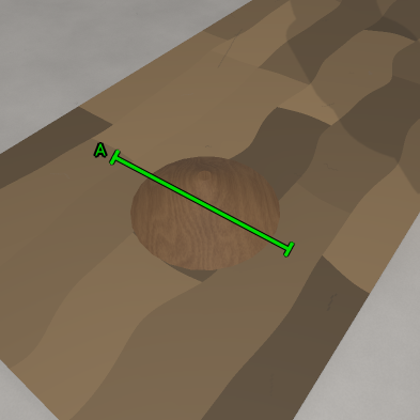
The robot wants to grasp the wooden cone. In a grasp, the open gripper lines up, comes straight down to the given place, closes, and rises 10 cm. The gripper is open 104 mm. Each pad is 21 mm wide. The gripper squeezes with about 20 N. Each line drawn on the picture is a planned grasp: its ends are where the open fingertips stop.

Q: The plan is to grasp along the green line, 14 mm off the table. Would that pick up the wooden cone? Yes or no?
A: No
